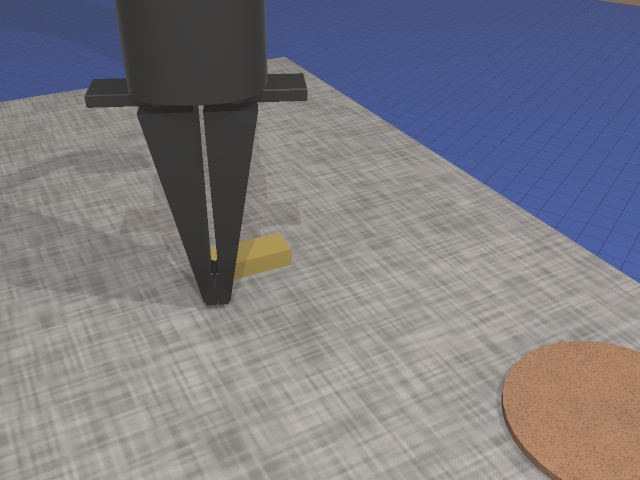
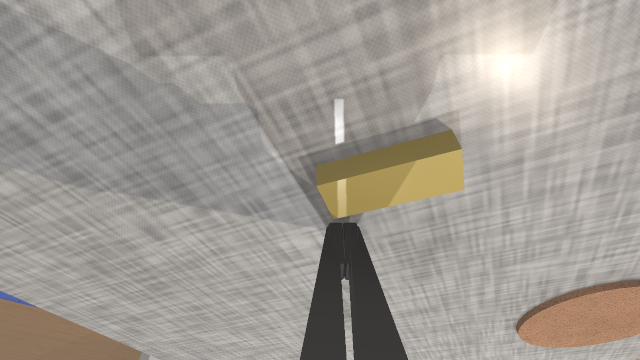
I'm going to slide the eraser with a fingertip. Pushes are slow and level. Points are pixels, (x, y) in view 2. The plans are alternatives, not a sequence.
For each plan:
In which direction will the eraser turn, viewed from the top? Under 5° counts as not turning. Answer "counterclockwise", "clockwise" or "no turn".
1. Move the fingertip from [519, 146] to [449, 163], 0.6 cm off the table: no turn
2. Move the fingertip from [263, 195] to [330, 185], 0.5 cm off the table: no turn
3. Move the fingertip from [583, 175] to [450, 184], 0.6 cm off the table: no turn
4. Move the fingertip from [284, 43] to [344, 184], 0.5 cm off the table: counterclockwise
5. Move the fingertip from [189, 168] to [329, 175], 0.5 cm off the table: no turn
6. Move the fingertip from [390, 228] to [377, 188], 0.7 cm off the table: clockwise
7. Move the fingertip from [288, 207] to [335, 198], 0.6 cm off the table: no turn
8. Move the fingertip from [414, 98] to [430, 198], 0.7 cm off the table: clockwise
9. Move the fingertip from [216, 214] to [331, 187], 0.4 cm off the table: no turn
